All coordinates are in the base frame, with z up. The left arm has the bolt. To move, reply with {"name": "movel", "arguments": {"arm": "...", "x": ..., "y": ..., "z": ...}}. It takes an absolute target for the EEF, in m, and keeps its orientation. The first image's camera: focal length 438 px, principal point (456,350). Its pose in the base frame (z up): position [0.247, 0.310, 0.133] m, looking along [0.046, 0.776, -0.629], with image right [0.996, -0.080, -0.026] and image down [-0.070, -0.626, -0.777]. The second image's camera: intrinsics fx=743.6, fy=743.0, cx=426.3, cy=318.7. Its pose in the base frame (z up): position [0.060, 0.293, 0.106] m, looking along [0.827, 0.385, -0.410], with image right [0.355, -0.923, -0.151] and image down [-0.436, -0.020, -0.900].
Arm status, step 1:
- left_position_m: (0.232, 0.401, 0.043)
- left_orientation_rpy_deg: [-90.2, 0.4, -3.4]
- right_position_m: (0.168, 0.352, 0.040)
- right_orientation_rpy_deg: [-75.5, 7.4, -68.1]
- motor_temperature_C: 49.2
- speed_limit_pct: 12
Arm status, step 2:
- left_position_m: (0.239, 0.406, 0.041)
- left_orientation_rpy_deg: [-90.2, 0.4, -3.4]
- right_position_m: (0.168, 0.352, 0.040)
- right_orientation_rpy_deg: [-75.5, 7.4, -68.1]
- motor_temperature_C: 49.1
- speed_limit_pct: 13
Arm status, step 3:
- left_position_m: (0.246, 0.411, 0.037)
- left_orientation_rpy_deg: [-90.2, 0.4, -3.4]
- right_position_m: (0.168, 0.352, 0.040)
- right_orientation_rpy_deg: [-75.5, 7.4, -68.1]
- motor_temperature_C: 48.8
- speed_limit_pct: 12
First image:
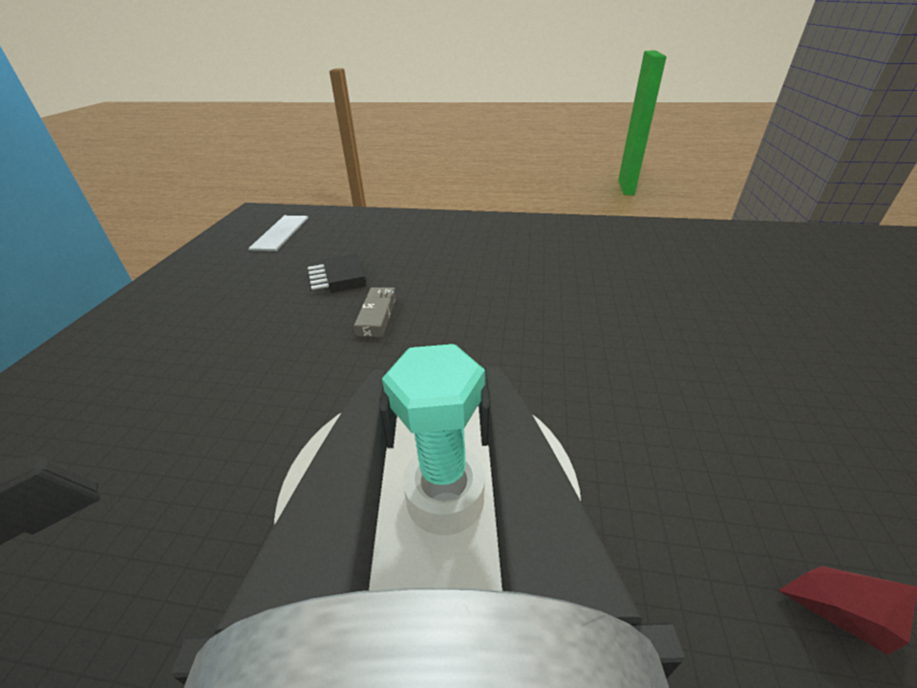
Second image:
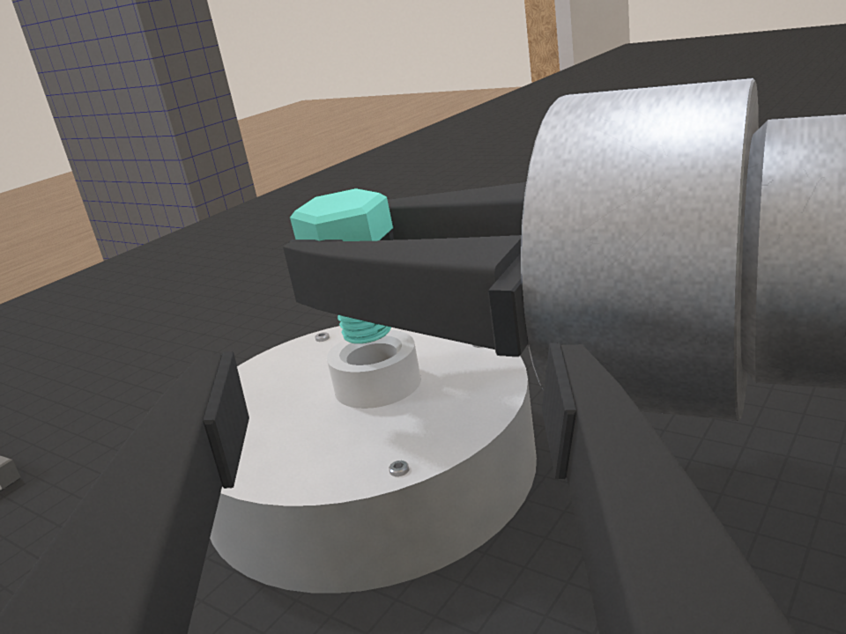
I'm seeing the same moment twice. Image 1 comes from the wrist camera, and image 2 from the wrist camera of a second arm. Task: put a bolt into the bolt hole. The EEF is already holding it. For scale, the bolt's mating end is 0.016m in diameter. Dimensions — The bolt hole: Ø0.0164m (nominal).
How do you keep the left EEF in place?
{"name": "movel", "arguments": {"arm": "left", "x": 0.246, "y": 0.411, "z": 0.037}}
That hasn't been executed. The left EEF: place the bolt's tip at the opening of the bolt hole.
{"name": "movel", "arguments": {"arm": "left", "x": 0.246, "y": 0.411, "z": 0.031}}
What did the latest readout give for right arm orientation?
[-75.5, 7.4, -68.1]
